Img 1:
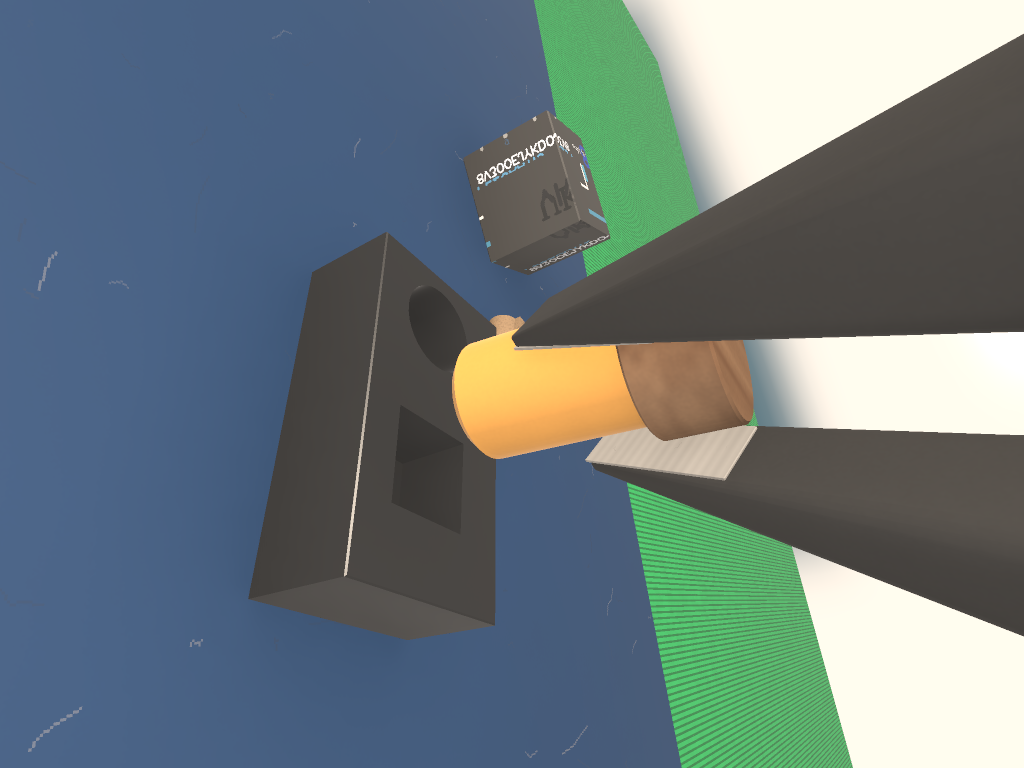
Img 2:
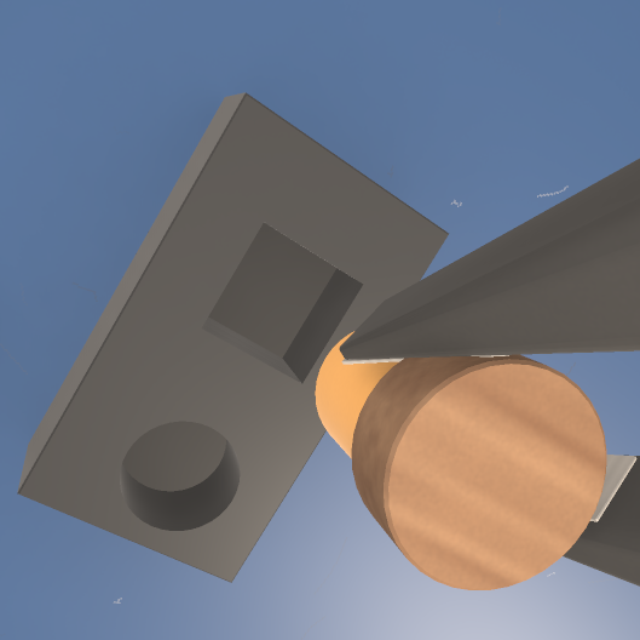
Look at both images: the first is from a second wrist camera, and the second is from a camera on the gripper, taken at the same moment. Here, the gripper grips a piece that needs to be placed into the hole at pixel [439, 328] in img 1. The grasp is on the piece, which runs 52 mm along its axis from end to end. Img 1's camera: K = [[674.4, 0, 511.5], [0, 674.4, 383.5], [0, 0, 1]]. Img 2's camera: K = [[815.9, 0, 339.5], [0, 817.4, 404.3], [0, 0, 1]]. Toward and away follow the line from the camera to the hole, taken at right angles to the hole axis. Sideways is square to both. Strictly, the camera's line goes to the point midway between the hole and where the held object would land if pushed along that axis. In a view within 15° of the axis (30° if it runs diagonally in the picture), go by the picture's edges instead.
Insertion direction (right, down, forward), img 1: [-0.83, 0.30, 0.46]
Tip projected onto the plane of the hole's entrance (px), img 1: (386, 436)
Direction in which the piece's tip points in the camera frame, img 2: [-0.26, -0.25, 0.93]

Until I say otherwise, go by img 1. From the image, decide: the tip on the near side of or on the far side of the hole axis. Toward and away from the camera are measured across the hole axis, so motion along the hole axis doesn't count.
Near side

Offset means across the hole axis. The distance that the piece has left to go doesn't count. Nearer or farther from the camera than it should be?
nearer
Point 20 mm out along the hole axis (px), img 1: (499, 302)
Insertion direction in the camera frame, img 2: [-0.27, -0.31, 0.91]
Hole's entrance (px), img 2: (181, 477)
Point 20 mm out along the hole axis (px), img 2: (190, 518)
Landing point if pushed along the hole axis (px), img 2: (339, 352)

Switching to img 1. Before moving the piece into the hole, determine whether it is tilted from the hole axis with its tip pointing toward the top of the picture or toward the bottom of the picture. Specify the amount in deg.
4° up

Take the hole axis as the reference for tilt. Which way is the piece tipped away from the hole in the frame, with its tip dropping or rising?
rising
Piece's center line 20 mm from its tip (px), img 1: (566, 379)
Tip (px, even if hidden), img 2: (377, 388)
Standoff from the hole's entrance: 26.3 mm
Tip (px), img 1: (480, 402)
